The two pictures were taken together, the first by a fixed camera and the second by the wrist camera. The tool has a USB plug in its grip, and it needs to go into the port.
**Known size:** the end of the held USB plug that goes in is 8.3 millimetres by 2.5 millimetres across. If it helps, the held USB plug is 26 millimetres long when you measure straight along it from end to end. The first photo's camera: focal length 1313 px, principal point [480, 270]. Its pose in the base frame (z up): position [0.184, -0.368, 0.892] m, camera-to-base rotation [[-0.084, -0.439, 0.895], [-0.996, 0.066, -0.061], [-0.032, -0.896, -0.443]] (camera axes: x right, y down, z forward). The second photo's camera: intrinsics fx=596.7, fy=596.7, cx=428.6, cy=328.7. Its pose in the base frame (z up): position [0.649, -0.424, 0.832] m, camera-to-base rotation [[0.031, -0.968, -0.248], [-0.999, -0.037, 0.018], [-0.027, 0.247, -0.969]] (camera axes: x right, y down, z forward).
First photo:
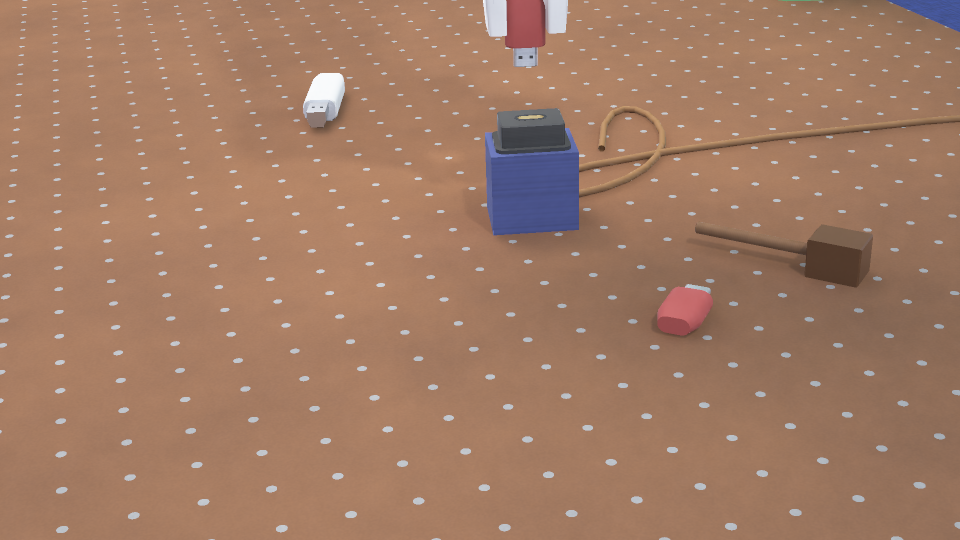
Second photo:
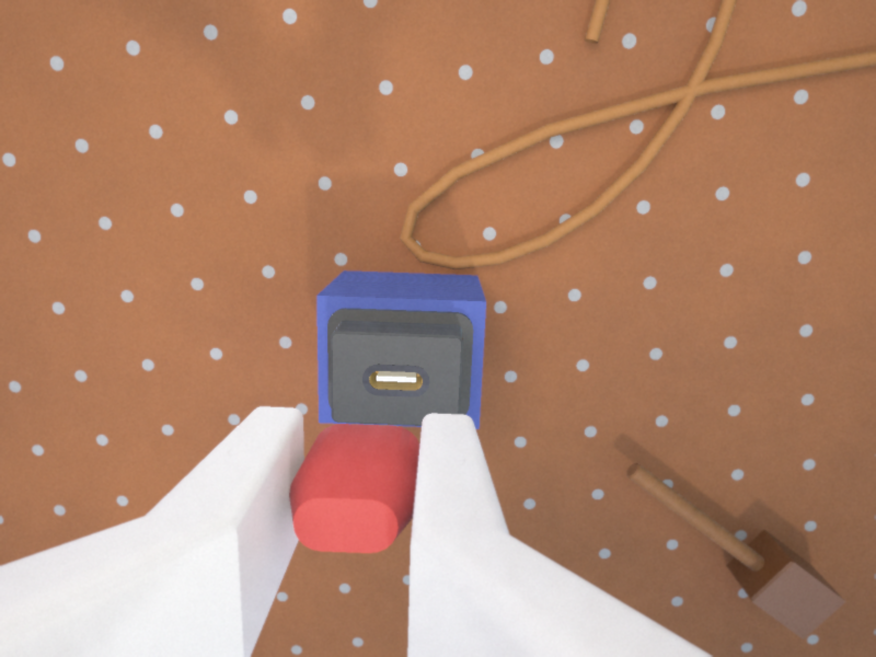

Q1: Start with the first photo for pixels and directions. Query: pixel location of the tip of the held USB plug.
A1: [525, 66]
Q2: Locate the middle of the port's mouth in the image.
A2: [530, 117]
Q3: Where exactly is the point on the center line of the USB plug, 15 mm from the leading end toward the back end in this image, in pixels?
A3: [524, 22]
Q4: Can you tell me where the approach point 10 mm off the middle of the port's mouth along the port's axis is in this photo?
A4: [530, 89]
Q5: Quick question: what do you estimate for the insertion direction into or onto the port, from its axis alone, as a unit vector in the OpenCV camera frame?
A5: [0.03, 0.90, 0.44]
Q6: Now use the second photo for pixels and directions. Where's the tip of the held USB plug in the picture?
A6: [373, 432]
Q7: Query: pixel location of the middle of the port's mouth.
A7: [395, 380]
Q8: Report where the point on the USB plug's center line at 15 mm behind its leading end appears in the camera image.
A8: [359, 478]
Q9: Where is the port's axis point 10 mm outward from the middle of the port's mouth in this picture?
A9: [390, 402]
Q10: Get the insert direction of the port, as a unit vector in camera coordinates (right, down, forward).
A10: [0.03, -0.25, 0.97]
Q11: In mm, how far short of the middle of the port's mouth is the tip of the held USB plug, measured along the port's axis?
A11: 19 mm
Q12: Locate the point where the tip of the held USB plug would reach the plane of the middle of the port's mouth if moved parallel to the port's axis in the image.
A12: [386, 386]
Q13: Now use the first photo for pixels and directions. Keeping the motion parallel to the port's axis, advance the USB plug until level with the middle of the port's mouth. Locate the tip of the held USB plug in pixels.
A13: [526, 118]
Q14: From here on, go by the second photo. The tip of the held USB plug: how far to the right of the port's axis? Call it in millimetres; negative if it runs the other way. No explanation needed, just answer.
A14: -1
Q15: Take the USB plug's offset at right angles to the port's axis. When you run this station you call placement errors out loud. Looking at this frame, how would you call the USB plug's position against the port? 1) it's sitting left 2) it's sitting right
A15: 1
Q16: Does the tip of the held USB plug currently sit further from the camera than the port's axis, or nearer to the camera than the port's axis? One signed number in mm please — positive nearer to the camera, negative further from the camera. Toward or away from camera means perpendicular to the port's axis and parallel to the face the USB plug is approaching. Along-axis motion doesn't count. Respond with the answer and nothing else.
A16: -1
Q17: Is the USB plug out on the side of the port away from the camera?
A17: Yes
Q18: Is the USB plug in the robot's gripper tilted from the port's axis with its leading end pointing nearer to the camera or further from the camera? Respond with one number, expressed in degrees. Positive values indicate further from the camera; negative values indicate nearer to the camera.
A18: 4.2
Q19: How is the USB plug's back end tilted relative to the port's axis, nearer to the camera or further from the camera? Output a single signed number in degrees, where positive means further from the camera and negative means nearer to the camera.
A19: -4.2
